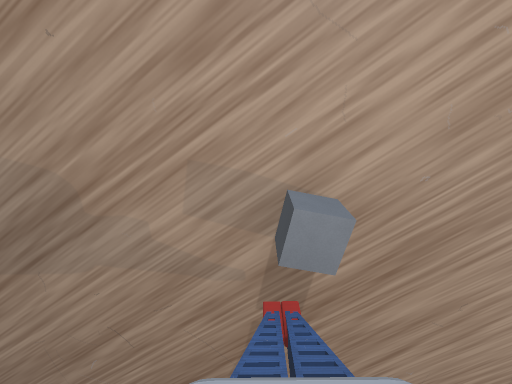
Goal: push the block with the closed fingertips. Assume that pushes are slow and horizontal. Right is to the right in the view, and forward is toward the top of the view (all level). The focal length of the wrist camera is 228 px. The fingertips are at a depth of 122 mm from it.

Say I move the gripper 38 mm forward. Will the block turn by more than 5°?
Yes.

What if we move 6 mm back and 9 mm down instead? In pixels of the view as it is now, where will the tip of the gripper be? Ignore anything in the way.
(278, 301)

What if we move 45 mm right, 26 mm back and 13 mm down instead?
(348, 322)
